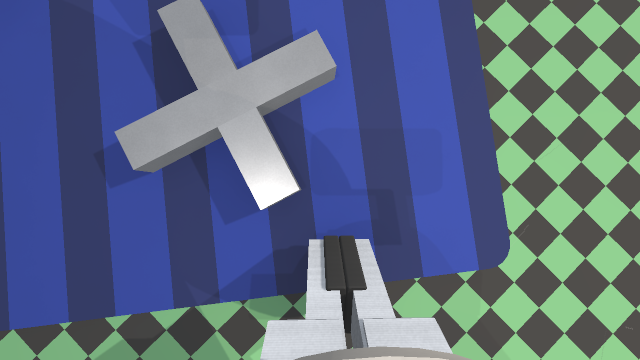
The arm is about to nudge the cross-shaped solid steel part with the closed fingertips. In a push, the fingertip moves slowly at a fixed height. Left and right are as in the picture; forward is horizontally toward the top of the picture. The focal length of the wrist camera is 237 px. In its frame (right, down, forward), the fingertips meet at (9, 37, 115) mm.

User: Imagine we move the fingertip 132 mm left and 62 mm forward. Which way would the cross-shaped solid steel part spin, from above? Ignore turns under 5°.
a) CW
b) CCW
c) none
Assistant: a
